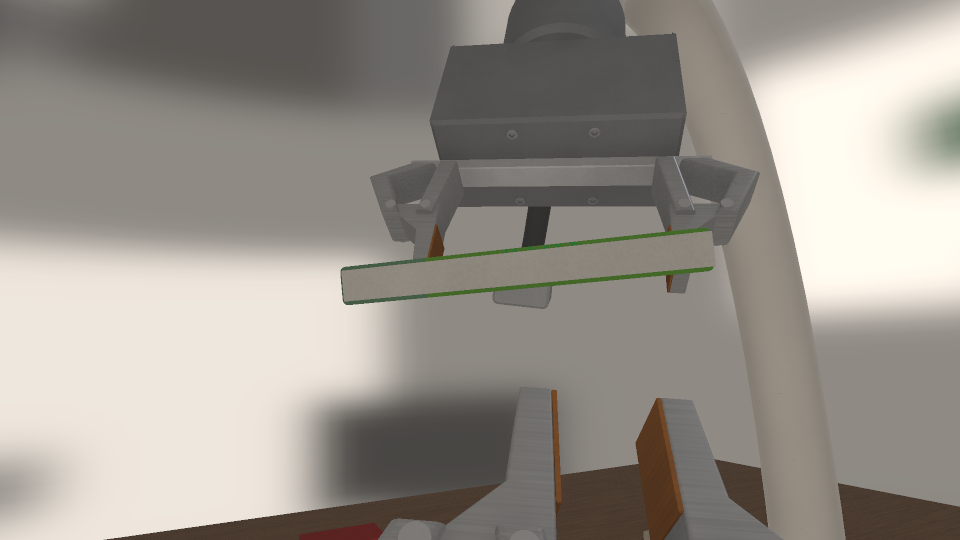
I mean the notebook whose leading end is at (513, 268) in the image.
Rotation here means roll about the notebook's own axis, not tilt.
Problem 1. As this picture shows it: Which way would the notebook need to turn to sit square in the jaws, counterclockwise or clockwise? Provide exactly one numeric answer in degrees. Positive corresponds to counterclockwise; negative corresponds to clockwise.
-7

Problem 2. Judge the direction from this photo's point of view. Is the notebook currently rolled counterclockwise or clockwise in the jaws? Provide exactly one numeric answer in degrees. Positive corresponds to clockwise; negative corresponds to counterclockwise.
-7

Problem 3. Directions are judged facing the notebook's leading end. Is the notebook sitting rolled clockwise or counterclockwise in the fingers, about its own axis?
Counterclockwise
